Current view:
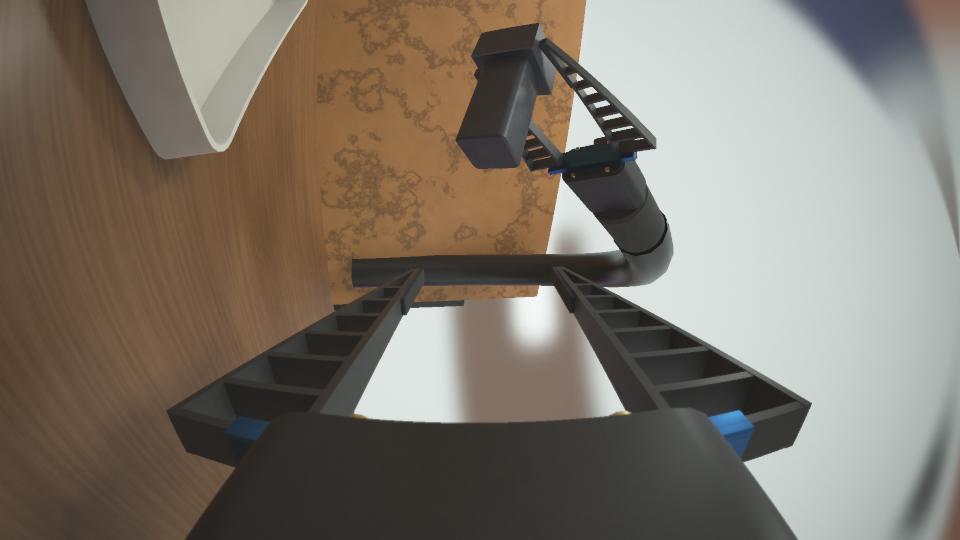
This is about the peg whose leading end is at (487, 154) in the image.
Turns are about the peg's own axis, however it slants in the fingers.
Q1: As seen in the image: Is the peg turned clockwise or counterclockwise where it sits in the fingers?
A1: Clockwise
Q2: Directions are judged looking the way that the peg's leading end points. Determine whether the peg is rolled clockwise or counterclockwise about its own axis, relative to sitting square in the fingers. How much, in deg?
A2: Counterclockwise, 17°
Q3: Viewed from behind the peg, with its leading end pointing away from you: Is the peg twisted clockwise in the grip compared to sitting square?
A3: No
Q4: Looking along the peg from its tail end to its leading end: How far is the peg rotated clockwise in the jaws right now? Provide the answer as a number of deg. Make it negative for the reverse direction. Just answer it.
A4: -17
